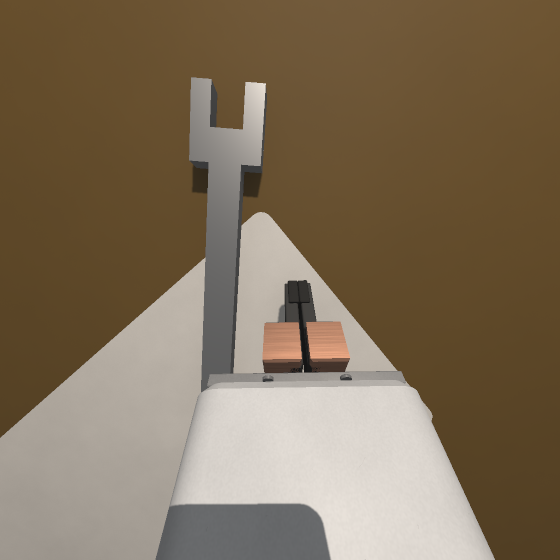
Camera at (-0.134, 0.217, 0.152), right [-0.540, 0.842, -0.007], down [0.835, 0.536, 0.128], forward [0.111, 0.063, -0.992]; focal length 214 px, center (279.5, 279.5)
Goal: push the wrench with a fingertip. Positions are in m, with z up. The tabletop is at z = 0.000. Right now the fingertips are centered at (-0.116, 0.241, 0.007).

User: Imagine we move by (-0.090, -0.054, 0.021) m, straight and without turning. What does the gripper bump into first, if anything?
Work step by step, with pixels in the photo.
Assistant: Path of the gripper's tip: (296, 293) to (307, 105)
Height above the table: 0.007 m to 0.029 m
Nothing is in the way.
Answer: Nothing
